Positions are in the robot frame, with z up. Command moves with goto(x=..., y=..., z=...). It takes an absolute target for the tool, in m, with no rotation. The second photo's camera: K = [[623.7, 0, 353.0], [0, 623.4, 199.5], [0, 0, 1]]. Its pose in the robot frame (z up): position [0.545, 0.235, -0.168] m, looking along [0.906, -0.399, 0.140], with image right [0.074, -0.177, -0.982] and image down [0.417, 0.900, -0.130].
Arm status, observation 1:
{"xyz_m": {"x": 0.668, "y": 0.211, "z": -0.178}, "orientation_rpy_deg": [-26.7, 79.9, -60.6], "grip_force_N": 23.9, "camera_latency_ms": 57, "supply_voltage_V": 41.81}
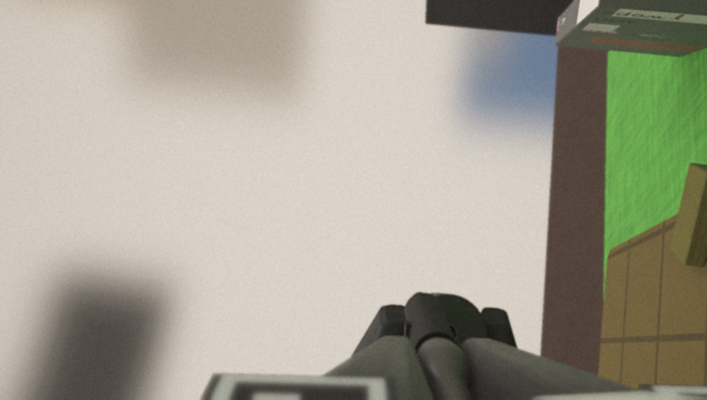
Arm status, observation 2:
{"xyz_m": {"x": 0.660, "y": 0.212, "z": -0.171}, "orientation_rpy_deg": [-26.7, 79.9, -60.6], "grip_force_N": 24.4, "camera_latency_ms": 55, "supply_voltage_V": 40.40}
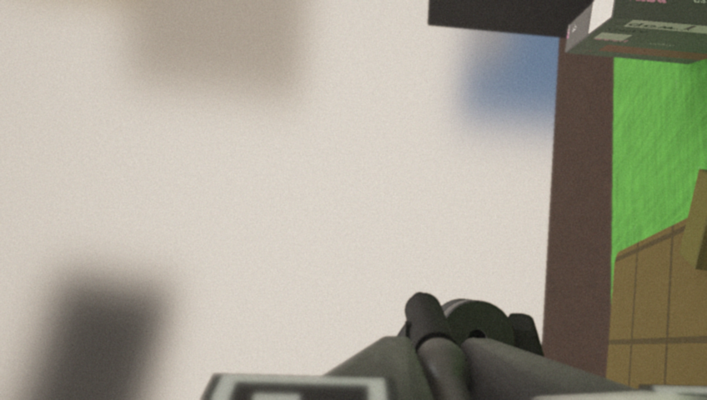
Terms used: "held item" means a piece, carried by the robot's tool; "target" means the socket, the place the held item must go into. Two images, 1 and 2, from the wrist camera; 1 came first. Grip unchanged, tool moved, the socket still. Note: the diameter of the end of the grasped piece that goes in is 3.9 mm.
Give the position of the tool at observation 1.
{"x": 0.668, "y": 0.211, "z": -0.178}
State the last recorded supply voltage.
40.40 V
